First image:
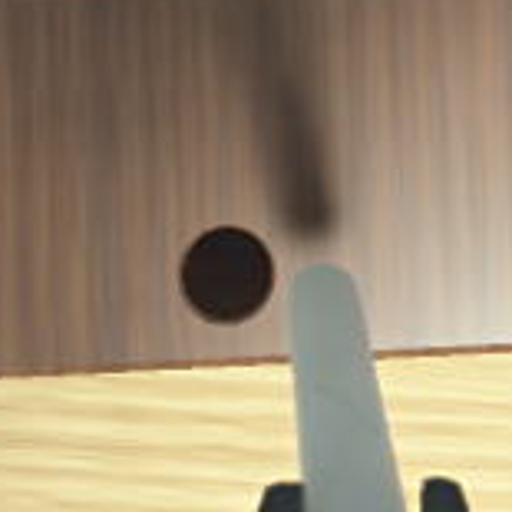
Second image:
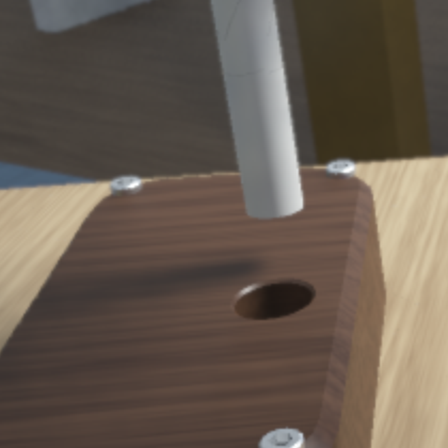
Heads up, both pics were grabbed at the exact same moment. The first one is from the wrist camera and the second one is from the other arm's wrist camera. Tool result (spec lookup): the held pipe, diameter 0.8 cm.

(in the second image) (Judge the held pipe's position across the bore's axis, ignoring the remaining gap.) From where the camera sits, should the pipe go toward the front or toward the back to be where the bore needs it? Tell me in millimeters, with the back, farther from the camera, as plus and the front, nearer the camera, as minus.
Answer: -11.2 mm

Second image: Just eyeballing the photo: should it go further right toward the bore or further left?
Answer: It should go further left.

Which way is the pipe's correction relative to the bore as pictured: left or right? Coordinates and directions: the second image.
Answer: Left

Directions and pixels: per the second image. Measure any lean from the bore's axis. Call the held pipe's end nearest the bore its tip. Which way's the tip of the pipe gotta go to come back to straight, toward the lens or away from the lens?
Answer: Away
